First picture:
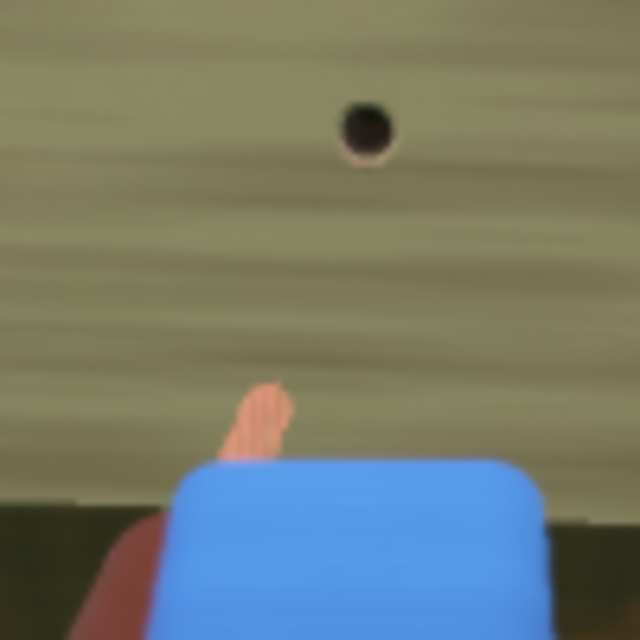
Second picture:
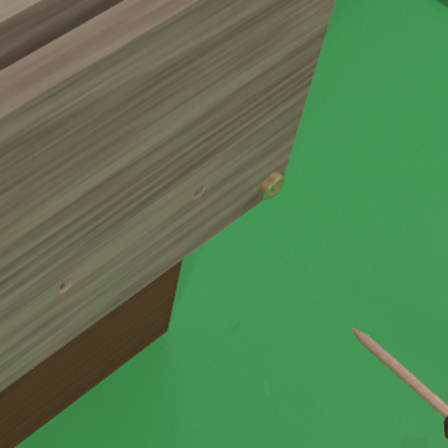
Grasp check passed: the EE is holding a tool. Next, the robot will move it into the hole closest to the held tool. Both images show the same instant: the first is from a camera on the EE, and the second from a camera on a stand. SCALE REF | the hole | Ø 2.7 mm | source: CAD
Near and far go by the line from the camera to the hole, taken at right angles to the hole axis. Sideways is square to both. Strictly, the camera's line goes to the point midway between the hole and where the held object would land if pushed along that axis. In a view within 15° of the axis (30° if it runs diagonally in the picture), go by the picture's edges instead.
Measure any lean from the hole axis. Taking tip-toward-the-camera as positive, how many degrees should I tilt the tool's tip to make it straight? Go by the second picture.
2.4 degrees
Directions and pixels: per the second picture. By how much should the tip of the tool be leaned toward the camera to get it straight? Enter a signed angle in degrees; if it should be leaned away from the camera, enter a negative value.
2.4°
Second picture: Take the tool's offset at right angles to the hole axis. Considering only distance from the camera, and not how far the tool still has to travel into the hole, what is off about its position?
It is too close to the camera
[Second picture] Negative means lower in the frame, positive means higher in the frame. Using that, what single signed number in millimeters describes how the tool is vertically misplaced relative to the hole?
-1.1 mm
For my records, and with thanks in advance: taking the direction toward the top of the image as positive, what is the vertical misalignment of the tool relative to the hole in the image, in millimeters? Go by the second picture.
-1.1 mm
